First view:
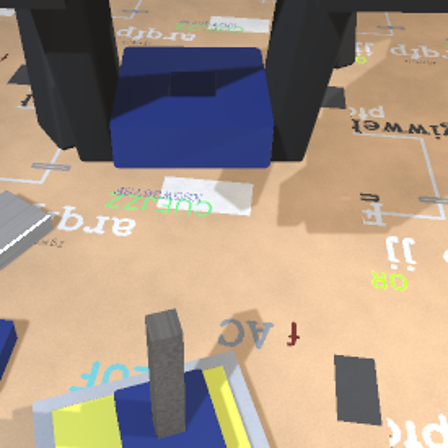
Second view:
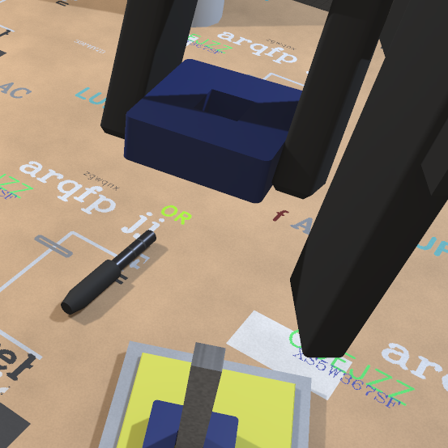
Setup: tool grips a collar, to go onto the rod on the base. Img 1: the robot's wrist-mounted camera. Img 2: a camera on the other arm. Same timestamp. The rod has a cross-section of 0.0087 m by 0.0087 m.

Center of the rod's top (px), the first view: (163, 324)
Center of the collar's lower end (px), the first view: (192, 122)
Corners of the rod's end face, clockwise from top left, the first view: (144, 315), (175, 308), (183, 333), (151, 341)
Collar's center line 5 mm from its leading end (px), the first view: (192, 103)
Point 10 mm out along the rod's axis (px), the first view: (162, 299)
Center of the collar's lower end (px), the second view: (216, 146)
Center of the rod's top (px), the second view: (208, 356)
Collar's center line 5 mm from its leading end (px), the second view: (220, 125)
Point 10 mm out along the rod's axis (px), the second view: (213, 333)
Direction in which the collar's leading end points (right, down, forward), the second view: [-0.06, 0.70, 0.71]
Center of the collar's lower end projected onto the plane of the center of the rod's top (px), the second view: (183, 344)
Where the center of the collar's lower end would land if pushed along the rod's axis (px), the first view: (193, 324)

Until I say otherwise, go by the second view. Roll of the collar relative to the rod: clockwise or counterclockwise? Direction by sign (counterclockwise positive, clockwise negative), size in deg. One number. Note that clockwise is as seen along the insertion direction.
-15

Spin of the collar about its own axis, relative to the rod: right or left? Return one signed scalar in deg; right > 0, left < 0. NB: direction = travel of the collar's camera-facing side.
-15

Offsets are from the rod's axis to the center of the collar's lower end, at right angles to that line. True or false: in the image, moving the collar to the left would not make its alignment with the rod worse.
False

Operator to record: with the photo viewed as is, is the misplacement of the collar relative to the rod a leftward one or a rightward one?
Leftward

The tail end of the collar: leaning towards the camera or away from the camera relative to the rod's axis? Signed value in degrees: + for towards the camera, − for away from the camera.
-2

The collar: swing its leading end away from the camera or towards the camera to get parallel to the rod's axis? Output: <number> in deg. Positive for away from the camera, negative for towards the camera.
+2

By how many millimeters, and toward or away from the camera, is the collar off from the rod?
2.4 mm away from the camera.
